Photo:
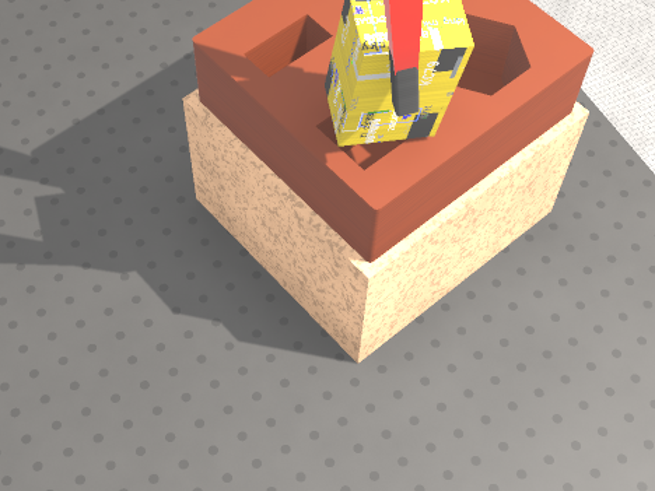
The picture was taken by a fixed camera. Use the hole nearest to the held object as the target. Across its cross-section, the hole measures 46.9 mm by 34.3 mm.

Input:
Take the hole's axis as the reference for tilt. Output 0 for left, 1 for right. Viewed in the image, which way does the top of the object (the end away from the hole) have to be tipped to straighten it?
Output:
0

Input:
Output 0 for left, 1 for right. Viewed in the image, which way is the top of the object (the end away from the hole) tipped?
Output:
1

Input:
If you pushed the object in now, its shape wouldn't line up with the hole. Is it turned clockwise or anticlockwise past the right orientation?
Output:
It's turned clockwise past it.

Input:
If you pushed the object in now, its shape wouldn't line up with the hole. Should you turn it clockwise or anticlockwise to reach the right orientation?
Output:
Turn it anticlockwise.

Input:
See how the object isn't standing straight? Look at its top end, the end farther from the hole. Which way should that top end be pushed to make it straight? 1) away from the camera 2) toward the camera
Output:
1
